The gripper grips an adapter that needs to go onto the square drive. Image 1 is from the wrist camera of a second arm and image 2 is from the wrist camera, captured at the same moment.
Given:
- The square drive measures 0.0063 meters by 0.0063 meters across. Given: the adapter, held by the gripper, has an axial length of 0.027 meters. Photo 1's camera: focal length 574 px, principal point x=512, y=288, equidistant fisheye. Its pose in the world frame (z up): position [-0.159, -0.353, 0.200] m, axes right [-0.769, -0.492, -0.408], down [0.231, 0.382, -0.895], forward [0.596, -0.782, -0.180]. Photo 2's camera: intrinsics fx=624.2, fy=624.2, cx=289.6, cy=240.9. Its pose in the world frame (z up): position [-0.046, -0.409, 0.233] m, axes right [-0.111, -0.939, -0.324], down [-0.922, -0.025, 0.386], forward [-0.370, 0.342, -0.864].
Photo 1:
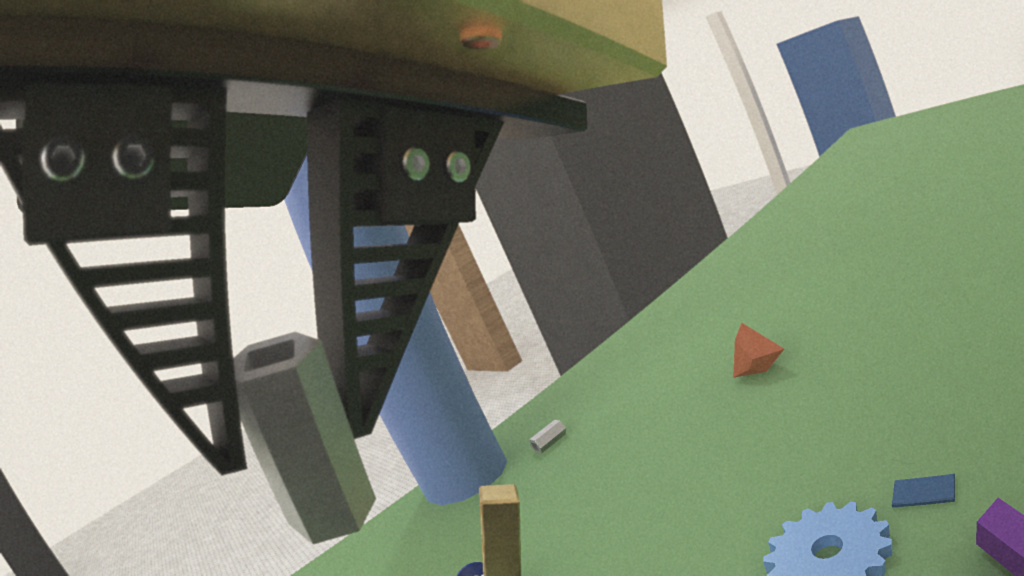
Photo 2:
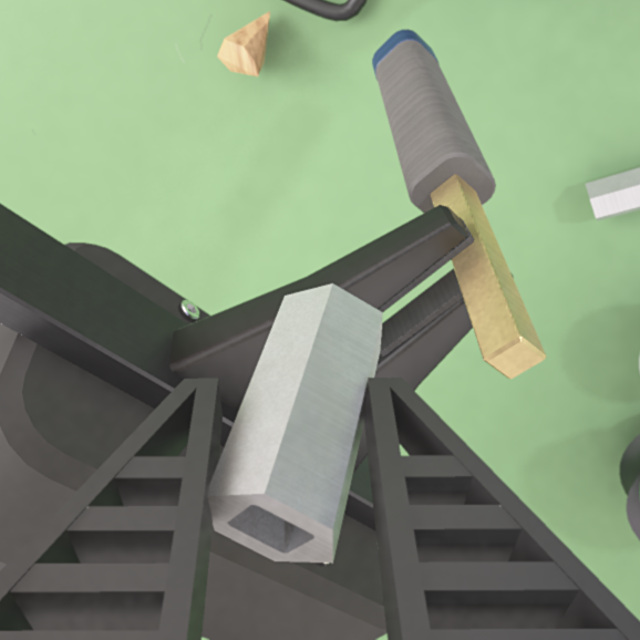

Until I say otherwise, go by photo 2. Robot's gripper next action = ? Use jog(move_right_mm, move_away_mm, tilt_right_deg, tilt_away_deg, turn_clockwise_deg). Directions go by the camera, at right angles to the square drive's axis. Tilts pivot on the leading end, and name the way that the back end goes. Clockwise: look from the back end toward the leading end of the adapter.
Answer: jog(21.6, 16.4, 16, 1, 14)
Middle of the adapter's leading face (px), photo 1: x=332, y=513
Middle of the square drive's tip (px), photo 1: x=498, y=492
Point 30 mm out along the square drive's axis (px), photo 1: x=493, y=311
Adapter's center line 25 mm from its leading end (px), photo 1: x=274, y=367
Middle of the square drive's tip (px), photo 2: x=515, y=360
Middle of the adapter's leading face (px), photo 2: x=333, y=321
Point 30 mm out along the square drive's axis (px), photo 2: x=602, y=593
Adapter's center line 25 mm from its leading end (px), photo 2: x=275, y=512
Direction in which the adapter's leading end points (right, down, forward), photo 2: [0.27, -0.64, 0.72]
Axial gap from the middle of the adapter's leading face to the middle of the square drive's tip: 1.9 mm
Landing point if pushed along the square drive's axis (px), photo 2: x=332, y=310
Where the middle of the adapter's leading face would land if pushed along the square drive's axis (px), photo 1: x=334, y=524

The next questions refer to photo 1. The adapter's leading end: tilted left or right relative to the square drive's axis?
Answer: Right
